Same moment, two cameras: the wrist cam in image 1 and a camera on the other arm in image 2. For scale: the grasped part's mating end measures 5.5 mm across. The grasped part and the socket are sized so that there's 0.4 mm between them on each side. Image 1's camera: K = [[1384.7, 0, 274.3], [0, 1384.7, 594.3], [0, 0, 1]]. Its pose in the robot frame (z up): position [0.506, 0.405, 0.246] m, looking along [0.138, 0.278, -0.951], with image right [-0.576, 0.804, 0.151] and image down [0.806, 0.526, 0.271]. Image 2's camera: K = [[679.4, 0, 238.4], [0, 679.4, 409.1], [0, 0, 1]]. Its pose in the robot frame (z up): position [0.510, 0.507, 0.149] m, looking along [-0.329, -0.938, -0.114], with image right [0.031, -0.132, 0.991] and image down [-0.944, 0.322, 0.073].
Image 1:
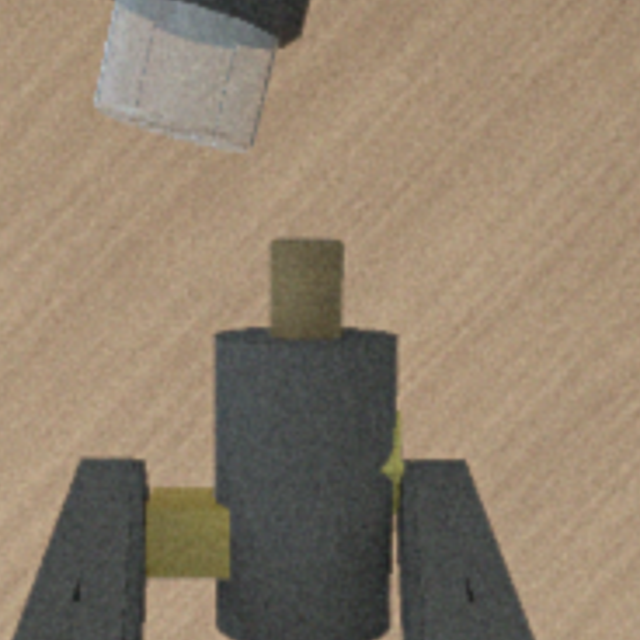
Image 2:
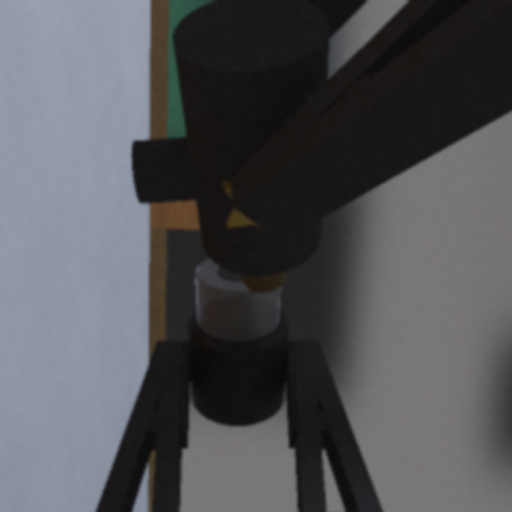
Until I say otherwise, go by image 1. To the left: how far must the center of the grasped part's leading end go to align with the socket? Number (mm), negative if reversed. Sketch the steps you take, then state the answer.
Leading end at (307, 240), socket at (173, 131)
Gap along the axis ≈ 5.3 mm
Pushed straight in, it lands at (325, 168)
Its miss has a component of 156.7 px to the right
Scale that way ≈ 13.49 px/mm
Offset = 156.7 / 13.49 = 11.6 mm
Final answer: +11.6
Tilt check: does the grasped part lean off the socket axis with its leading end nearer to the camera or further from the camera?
nearer
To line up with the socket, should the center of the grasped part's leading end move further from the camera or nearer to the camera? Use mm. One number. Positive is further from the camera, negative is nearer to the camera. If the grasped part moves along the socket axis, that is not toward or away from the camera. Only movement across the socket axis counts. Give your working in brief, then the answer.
Image 1: leading end at (307, 240), socket at (173, 131)
Image 2: leading end at (263, 278), socket at (238, 270)
Let g be the gap along the axis, d the offset away from image 1's camera, and s the offset to the right in image 1
s ≈ 11.6 mm
In image 1 it looks 4.9 mm out along the axis: 1.0 g + 0.09 d = 4.9
In image 2 it looks 3.2 mm across the axis (right is positive): -1.0 d - 0.01 s = 3.2
Solving: g = 5.2 mm, d = -3.3 mm
Final answer: +3.3
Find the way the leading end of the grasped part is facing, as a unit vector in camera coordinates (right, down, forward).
[0.00, -0.96, -0.29]
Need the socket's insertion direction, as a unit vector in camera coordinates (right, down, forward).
[0.25, -0.95, -0.21]
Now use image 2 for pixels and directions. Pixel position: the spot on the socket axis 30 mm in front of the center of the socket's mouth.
(239, 36)
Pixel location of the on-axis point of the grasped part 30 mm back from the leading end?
(250, 31)
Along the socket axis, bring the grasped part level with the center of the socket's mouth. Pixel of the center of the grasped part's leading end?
(262, 314)
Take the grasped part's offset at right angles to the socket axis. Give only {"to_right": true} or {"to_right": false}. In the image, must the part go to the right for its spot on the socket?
{"to_right": false}
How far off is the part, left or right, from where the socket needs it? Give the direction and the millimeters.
3.4 mm right
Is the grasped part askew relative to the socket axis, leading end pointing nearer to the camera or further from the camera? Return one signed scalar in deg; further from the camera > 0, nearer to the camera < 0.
+14
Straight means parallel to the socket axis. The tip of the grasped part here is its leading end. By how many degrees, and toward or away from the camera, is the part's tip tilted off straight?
14 degrees, away from the camera.
